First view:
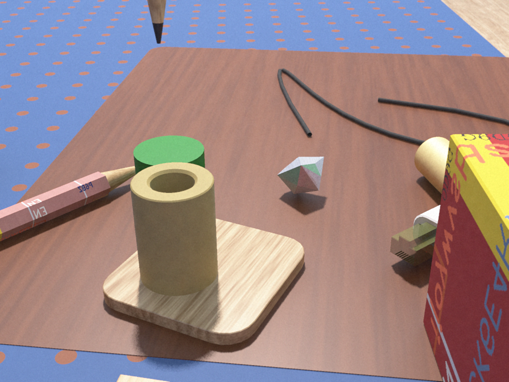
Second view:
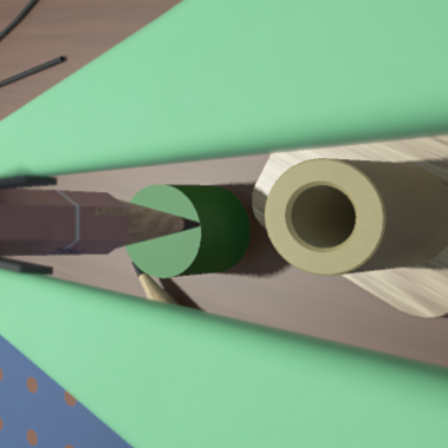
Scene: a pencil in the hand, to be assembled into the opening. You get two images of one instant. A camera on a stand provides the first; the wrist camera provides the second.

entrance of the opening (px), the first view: (172, 180)
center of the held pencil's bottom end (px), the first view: (158, 43)
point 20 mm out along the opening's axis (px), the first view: (167, 122)
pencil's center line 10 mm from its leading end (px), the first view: (157, 7)
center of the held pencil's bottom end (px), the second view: (197, 224)
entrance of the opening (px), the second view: (320, 216)
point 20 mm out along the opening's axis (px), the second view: (270, 218)
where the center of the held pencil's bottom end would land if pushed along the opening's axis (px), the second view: (319, 220)
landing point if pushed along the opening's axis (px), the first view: (169, 180)

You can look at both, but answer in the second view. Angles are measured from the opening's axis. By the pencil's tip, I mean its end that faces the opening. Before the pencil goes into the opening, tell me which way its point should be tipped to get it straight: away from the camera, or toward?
Away

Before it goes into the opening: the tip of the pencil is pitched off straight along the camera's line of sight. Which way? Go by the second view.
Toward the lens

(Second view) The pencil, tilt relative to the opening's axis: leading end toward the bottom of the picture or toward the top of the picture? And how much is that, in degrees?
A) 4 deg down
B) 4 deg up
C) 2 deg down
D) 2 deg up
C

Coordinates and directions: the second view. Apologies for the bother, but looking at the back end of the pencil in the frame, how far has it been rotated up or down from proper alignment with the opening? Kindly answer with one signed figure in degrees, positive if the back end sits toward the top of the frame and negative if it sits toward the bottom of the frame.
+2°

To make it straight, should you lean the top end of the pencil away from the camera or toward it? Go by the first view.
toward

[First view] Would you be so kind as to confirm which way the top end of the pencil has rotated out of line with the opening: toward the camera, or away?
Away

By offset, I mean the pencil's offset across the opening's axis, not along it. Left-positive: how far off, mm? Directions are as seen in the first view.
0.8 mm

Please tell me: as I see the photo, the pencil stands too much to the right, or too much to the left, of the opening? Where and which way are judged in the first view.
Too much to the left
